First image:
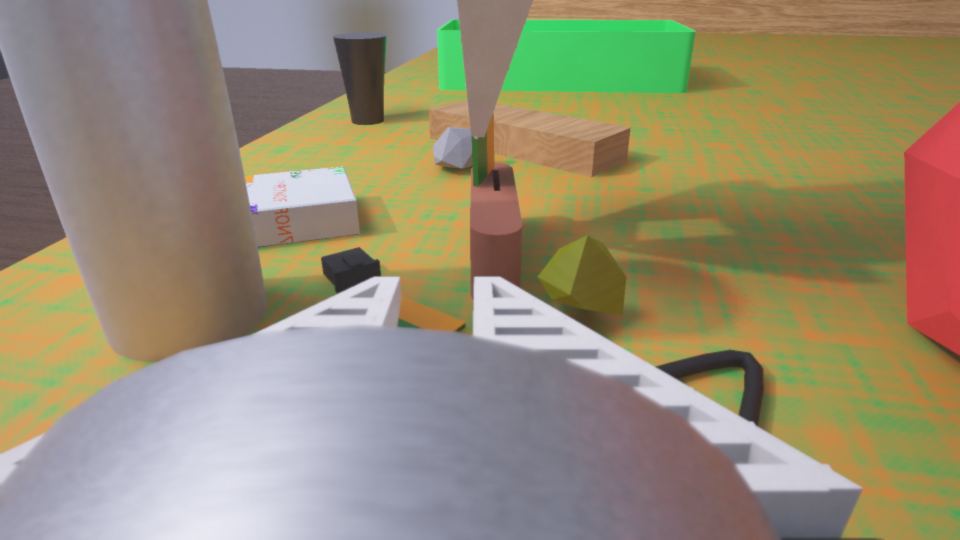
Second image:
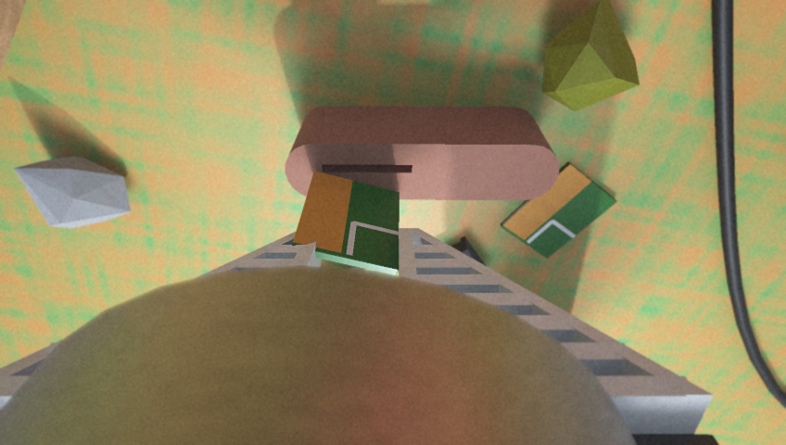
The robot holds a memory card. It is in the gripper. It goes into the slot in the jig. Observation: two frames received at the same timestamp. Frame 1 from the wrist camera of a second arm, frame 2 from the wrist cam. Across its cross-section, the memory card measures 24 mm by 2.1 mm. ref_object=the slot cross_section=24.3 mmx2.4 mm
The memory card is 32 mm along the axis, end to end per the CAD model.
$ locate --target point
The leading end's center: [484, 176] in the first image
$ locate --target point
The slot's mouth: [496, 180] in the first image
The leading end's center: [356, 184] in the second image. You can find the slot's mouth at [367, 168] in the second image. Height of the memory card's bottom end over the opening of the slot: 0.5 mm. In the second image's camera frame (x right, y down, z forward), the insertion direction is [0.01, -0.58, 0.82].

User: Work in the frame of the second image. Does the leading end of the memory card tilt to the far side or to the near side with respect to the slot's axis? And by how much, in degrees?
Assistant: 1.2 degrees to the near side
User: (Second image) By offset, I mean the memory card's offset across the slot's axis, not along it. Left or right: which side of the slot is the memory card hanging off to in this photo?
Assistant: left
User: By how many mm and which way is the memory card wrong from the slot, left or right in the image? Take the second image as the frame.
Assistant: 2 mm left
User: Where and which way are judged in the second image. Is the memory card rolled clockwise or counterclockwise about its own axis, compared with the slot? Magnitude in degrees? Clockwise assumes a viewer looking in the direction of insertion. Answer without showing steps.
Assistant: 16.1 degrees clockwise
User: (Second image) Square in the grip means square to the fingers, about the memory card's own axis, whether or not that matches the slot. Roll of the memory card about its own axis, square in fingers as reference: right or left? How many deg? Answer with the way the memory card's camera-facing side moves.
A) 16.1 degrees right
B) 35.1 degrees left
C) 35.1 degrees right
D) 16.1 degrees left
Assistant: A
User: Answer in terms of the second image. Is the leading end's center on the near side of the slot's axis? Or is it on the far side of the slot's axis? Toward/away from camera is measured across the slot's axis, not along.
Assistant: far side
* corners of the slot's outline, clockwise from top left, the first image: [492, 170], [498, 170], [500, 190], [493, 190]
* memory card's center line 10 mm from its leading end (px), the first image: [483, 151]
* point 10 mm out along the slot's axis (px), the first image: [496, 155]
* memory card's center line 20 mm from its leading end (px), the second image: [350, 228]
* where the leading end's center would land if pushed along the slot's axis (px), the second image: [356, 183]
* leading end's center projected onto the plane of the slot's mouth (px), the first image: [484, 177]
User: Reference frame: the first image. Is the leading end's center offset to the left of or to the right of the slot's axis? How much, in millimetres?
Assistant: 5 mm left
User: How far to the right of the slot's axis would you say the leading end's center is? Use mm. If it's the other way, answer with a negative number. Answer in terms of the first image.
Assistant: -5
